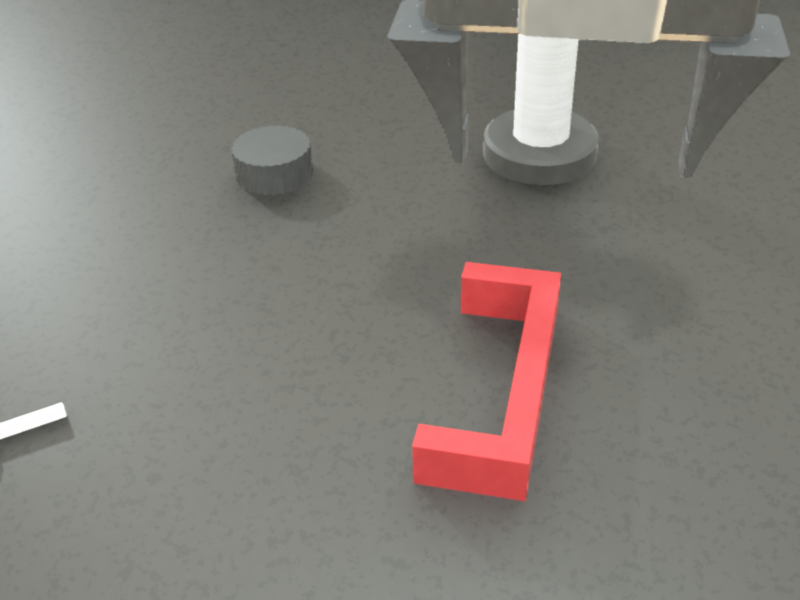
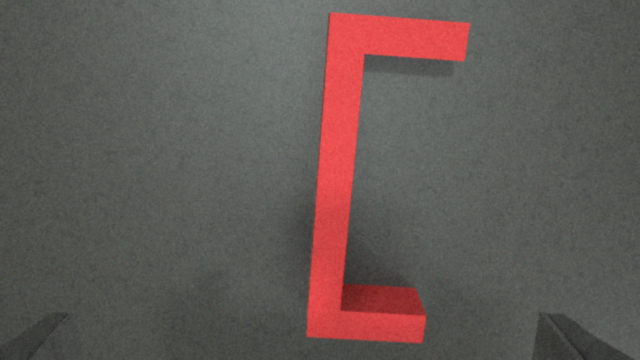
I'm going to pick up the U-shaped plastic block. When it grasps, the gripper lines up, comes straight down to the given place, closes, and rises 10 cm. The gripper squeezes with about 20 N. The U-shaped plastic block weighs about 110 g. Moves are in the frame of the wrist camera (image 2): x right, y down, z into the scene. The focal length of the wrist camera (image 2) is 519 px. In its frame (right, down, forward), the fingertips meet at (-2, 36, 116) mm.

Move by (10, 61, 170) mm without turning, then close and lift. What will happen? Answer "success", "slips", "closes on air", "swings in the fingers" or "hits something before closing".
closes on air

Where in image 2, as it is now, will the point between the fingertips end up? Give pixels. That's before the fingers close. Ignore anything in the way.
(333, 356)

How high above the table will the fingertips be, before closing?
20 mm

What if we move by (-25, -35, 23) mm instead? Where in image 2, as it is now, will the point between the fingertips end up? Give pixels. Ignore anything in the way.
(217, 182)

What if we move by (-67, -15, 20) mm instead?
(53, 261)
